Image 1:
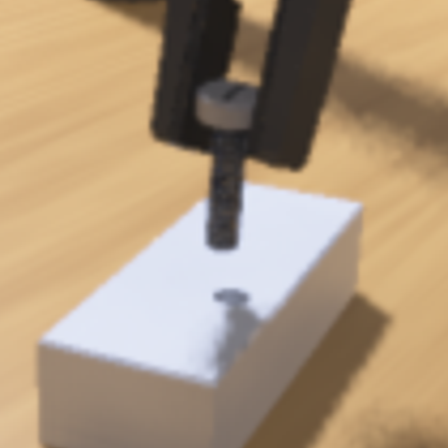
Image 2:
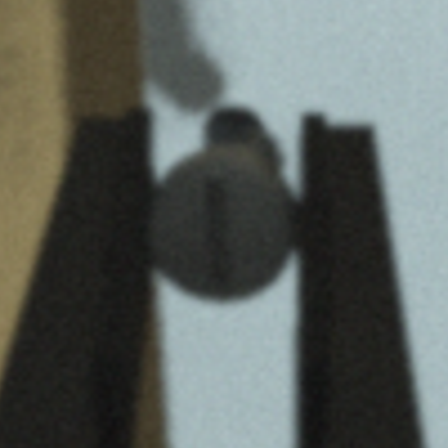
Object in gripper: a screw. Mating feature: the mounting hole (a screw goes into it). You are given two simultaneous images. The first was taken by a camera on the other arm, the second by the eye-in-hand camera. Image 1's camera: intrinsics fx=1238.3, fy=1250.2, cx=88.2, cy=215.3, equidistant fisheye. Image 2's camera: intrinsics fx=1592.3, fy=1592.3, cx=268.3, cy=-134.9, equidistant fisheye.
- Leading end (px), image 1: (221, 244)
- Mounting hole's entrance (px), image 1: (232, 296)
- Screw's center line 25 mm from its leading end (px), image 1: (232, 104)
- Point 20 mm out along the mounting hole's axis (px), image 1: (236, 185)
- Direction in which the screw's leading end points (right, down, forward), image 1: [-0.02, 0.88, 0.47]
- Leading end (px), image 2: (254, 159)
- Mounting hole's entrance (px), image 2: (233, 136)
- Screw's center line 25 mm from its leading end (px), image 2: (222, 224)
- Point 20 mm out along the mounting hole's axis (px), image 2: (225, 195)
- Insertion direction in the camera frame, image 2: [0.01, -0.08, 1.00]
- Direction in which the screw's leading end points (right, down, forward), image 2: [0.09, -0.01, 1.00]
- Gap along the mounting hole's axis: 9 mm
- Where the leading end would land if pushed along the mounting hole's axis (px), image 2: (256, 134)
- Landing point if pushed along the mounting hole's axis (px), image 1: (219, 294)

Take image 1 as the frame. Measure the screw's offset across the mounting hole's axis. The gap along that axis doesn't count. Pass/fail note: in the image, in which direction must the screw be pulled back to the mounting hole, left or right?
Right

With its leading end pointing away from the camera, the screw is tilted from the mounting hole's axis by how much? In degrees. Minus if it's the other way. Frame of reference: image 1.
5.1

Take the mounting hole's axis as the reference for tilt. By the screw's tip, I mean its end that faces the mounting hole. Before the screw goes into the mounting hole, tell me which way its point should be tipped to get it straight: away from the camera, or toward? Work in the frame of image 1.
Toward

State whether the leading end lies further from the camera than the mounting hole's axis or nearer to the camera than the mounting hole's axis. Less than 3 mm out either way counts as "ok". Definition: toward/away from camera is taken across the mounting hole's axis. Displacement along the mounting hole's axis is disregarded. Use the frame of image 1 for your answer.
ok
